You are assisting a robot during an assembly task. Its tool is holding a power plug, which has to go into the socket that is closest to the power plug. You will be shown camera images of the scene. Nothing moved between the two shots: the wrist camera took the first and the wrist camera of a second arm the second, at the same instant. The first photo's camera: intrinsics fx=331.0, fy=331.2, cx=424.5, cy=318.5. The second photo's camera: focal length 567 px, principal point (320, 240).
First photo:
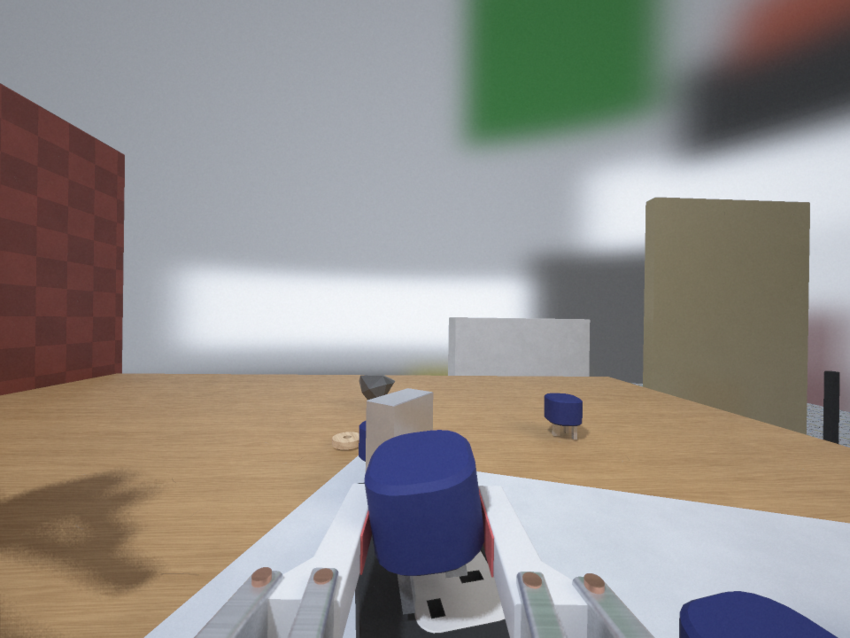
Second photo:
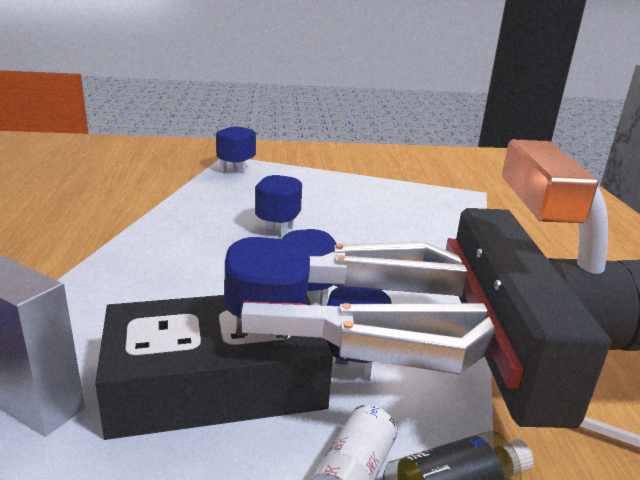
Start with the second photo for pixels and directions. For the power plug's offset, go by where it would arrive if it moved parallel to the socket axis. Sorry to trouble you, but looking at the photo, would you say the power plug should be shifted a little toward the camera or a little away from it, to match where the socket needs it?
away
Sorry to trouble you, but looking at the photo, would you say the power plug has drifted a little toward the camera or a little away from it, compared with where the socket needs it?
toward
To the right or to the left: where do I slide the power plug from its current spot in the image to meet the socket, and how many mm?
To the left, 4.9 mm
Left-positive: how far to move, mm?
4.9 mm
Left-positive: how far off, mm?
-4.9 mm
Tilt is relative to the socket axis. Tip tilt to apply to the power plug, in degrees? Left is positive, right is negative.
-2.4°
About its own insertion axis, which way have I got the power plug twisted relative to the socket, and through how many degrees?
Clockwise, through 13.0 degrees.
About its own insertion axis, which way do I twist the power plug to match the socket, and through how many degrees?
Counterclockwise, through 13.0 degrees.
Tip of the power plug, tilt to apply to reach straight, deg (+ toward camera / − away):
8.7°
